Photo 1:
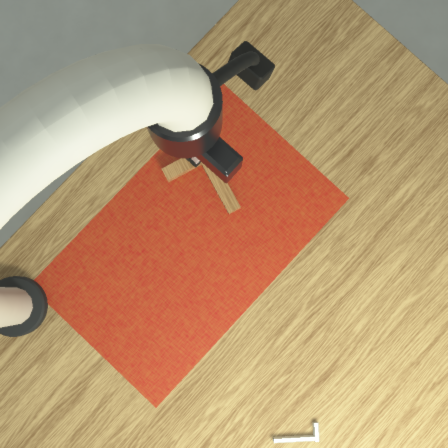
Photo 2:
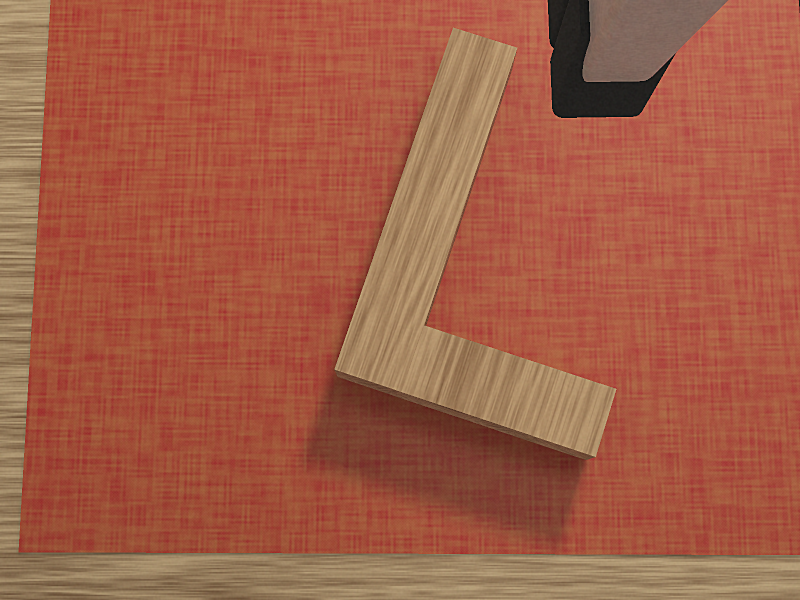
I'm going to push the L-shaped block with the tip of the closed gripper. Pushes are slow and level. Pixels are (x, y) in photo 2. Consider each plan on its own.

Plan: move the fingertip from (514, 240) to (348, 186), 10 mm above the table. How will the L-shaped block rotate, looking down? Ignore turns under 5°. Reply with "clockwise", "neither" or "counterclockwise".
counterclockwise

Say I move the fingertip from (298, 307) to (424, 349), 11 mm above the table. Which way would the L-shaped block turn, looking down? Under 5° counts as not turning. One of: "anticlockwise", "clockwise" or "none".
anticlockwise

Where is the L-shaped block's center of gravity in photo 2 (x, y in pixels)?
(454, 274)

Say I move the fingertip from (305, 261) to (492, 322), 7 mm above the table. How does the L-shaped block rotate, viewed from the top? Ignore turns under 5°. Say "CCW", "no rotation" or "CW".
CCW

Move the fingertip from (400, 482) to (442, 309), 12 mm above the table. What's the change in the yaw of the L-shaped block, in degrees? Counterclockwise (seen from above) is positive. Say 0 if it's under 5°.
0

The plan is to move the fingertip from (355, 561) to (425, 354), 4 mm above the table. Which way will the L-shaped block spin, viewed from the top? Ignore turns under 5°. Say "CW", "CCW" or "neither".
neither
